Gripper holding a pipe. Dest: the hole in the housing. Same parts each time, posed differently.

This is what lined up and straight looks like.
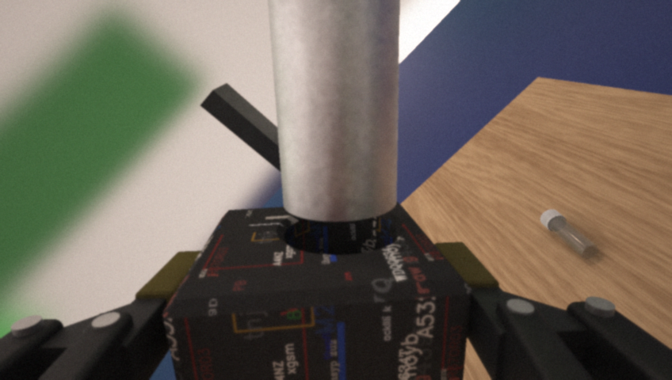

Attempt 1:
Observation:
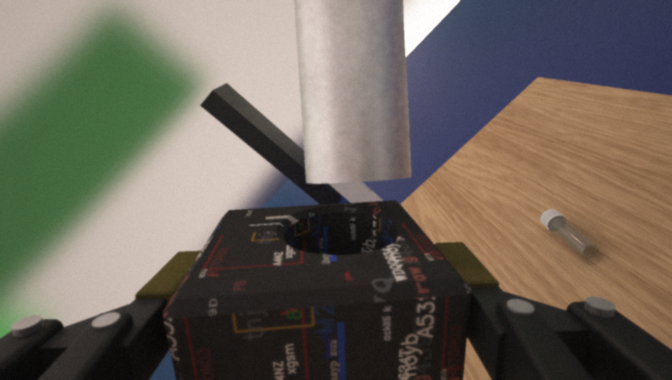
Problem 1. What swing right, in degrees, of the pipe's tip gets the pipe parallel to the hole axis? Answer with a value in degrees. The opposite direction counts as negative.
-2
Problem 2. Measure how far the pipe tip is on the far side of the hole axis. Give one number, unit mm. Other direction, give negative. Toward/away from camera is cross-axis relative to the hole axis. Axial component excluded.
9
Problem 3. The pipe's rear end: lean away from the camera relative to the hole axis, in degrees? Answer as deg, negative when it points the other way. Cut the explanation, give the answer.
12
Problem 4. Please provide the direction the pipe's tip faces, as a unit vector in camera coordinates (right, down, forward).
[0.06, 1.00, 0.07]

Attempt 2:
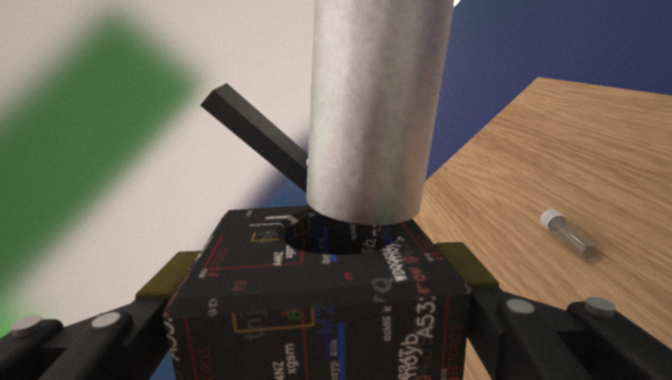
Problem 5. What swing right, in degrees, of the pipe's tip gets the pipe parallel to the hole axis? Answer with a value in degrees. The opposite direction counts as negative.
6
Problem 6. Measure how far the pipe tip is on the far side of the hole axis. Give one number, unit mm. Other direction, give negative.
0
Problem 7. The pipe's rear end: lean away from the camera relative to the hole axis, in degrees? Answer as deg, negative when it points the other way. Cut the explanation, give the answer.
-3
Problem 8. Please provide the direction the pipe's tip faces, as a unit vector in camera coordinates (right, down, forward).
[-0.07, 0.94, 0.34]

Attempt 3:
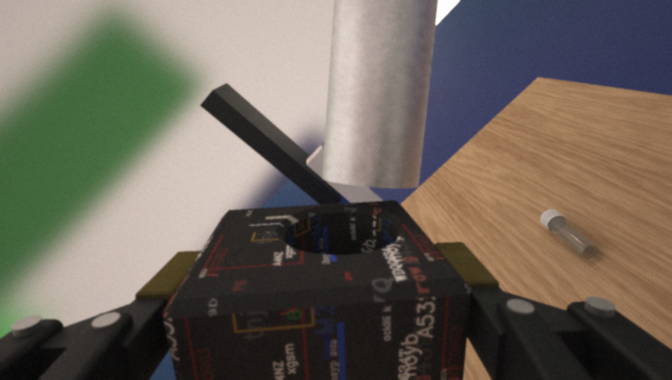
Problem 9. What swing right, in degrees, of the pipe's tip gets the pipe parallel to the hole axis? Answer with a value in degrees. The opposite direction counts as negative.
6
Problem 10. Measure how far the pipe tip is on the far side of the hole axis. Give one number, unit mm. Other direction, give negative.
18
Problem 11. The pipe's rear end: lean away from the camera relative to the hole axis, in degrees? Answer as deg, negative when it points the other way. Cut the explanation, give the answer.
9
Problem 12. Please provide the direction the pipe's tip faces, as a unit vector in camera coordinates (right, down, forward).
[-0.07, 0.99, 0.14]

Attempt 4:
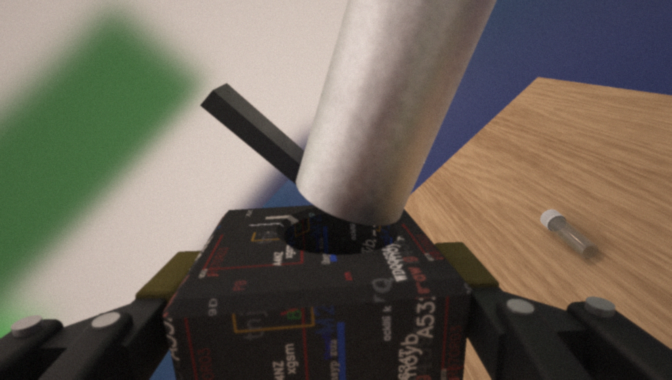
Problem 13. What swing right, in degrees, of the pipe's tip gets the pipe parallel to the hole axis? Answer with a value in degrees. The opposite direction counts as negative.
19
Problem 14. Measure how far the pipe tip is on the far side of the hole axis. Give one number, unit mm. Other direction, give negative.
3
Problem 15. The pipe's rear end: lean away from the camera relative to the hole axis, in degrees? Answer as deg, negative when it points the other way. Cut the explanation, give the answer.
-8
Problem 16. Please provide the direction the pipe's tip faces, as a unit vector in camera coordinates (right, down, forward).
[-0.30, 0.87, 0.40]

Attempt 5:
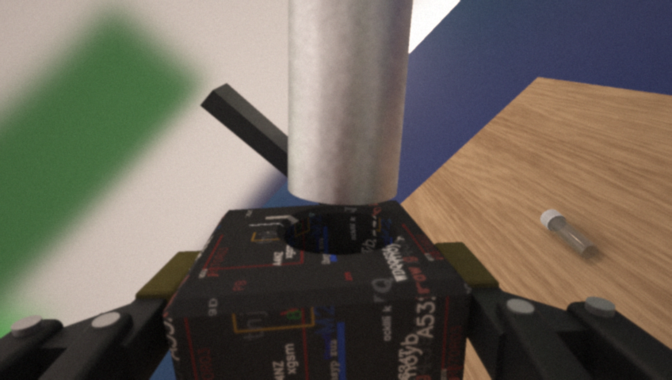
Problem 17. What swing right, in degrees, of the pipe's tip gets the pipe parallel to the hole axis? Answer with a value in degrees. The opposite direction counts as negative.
4
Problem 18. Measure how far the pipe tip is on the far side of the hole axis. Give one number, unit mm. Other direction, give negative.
4
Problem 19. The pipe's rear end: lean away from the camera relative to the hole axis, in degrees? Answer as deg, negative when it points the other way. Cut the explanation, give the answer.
1
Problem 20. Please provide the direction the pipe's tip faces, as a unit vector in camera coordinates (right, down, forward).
[-0.04, 0.96, 0.26]

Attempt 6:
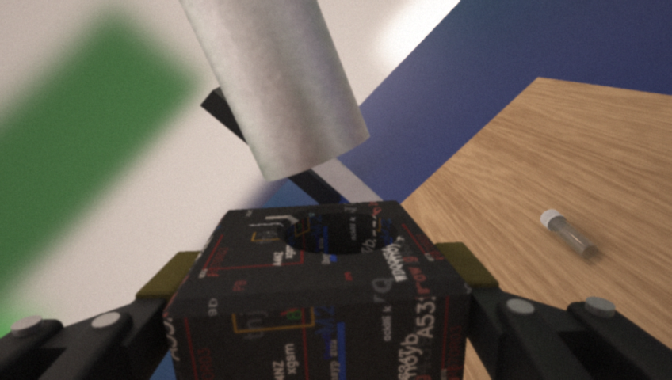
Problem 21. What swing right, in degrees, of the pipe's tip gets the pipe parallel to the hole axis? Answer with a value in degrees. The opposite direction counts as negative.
-21
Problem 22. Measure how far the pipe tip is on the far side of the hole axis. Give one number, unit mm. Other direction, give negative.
3
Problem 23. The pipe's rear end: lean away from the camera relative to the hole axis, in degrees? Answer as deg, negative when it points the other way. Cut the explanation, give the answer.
3
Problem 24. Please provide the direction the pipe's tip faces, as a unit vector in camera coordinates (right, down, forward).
[0.38, 0.89, 0.23]
